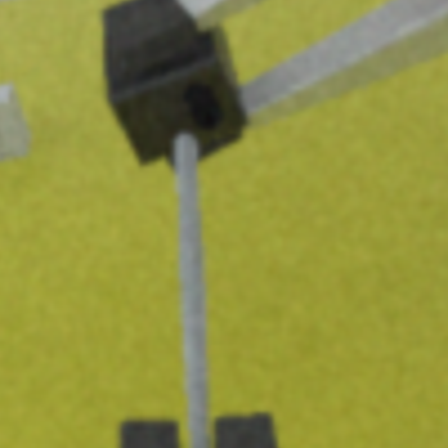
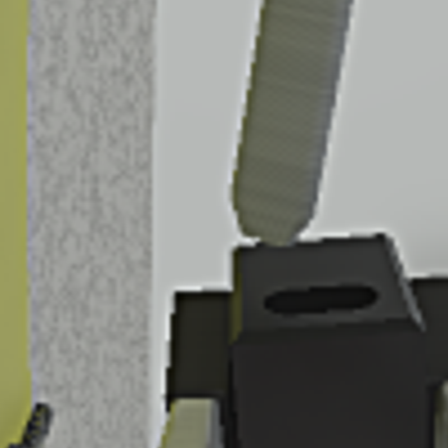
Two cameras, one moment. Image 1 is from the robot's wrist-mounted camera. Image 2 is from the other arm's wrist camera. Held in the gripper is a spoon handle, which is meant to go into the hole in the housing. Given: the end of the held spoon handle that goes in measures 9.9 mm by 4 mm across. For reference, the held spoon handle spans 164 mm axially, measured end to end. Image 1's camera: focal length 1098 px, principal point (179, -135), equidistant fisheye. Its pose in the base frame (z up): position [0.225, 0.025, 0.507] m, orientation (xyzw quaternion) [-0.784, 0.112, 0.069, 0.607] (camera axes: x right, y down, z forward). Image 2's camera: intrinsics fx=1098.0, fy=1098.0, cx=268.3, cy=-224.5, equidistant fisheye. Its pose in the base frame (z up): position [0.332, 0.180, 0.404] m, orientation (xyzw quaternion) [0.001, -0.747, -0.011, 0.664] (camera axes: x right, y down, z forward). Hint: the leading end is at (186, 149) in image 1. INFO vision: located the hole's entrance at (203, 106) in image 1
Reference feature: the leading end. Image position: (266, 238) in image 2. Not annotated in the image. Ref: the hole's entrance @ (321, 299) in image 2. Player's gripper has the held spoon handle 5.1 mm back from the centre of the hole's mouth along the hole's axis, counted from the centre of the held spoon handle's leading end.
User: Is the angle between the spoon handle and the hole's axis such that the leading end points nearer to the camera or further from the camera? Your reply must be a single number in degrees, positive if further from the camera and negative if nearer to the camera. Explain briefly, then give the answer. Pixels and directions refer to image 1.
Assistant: If it were straight, the spoon handle would be seen about 34° from end-on
It's seen about 22° from end-on
Its rear end leans 34 - 22 = 12° nearer to the camera, so its leading end points further from the camera
=> 12
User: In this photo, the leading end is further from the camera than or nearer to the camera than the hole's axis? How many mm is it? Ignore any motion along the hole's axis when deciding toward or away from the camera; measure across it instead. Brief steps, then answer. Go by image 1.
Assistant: Image 1: leading end at (186, 149), hole at (203, 106)
Image 2: leading end at (266, 238), hole at (321, 299)
Let g be the gap along the axis, d the offset away from image 1's camera, and s the offset to the right in image 1
s ≈ -5.3 mm
In image 1 it looks 8.4 mm out along the axis: 0.53 g + 0.85 d + 0.02 s = 8.4
In image 2 it looks 7.4 mm out along the axis: 0.9 g + 0.08 d - 0.43 s = 7.4
Solving: g = 5.1 mm, d = 6.8 mm
=> 6.8 mm further
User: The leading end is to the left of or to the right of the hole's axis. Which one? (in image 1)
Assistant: left
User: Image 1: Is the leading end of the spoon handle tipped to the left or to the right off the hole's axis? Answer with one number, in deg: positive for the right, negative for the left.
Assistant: 2
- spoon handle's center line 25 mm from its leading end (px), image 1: (188, 196)
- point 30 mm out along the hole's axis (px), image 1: (219, 186)
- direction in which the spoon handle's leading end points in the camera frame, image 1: [-0.01, -0.12, 0.99]
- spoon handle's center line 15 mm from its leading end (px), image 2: (287, 116)
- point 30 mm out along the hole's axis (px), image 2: (306, 36)
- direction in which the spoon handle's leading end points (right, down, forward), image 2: [-0.16, 0.99, -0.02]
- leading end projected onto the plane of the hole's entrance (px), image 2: (269, 278)
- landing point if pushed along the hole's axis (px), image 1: (184, 136)
